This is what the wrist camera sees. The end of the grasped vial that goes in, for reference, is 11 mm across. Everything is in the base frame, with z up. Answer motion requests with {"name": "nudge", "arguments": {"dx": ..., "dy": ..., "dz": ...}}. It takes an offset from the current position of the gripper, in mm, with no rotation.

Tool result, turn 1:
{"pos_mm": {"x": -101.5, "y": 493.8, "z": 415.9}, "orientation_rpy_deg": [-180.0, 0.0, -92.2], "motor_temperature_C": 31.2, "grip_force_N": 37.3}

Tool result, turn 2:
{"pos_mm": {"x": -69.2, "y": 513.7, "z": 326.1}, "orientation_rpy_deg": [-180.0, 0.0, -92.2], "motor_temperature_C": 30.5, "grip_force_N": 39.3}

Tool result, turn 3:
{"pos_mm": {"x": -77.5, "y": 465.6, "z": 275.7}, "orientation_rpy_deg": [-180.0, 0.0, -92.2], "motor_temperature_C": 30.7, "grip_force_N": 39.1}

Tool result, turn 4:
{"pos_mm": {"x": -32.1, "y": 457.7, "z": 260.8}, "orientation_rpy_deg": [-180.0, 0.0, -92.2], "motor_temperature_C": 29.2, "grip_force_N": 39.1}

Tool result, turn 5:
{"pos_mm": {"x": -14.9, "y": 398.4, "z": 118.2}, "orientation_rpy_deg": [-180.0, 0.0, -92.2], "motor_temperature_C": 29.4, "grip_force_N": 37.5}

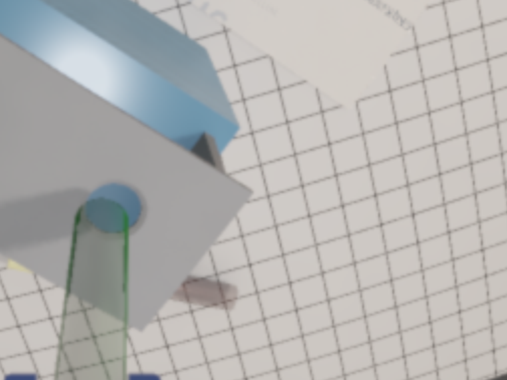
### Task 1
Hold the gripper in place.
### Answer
{"name": "nudge", "arguments": {"dx": 0.0, "dy": 0.0, "dz": 0.0}}
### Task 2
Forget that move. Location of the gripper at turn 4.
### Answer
{"x": -32.1, "y": 457.7, "z": 260.8}
